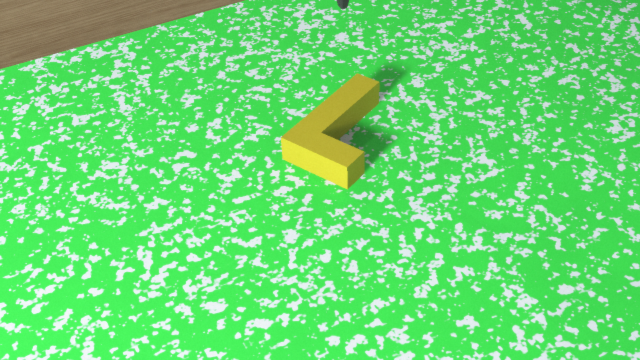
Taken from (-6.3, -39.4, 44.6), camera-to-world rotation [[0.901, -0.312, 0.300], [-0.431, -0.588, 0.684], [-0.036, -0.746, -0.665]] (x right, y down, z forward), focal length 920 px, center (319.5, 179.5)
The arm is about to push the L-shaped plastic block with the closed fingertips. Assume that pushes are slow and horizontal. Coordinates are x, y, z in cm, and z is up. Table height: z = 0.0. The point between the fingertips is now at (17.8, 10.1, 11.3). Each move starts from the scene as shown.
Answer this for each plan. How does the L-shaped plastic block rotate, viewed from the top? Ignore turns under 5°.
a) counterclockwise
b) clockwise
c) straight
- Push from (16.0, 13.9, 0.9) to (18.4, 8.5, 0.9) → b
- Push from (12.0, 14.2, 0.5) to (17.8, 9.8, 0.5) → b
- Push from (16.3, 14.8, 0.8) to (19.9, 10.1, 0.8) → b
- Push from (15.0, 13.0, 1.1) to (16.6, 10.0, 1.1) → c
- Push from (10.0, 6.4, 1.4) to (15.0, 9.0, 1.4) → c
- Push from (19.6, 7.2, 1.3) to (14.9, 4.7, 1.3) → b
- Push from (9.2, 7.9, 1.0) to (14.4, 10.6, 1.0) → b
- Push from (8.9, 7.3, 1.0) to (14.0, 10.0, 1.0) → b
